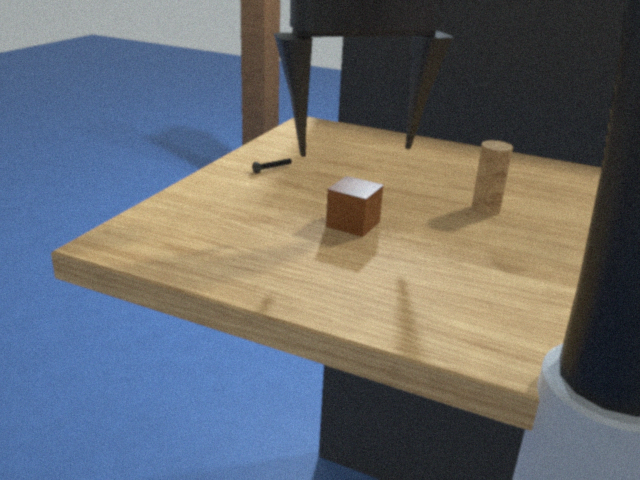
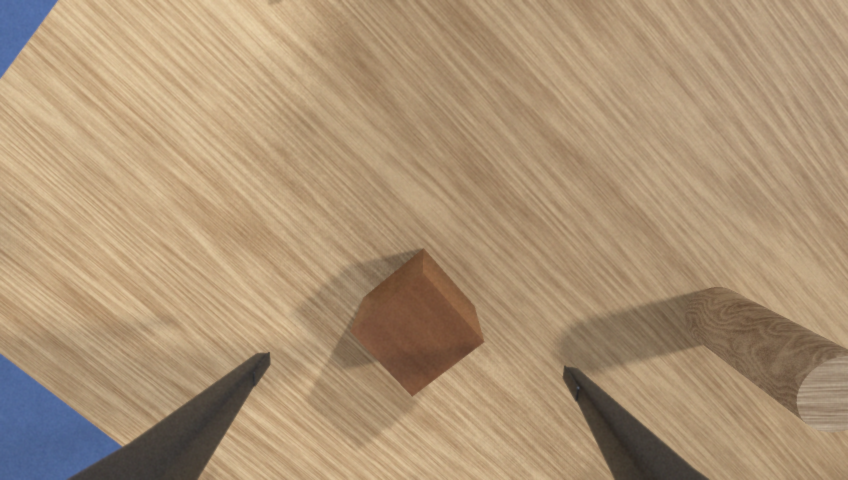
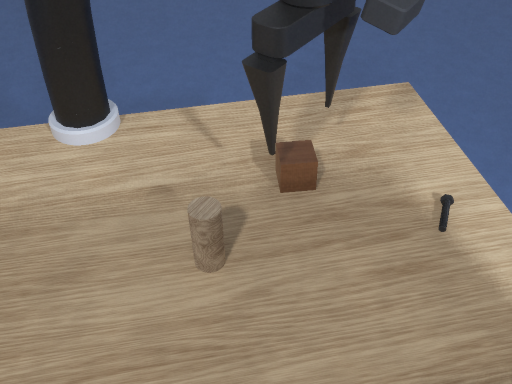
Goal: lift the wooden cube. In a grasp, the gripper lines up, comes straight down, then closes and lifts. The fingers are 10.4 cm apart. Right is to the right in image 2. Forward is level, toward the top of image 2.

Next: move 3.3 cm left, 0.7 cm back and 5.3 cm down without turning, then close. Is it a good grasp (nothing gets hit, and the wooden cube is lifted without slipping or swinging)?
No.

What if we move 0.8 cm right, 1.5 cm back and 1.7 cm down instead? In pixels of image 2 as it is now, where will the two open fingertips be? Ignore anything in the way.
(308, 370) and (568, 382)

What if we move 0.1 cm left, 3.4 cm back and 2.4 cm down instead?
(293, 404) and (538, 416)

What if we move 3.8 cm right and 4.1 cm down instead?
(386, 312) and (620, 323)
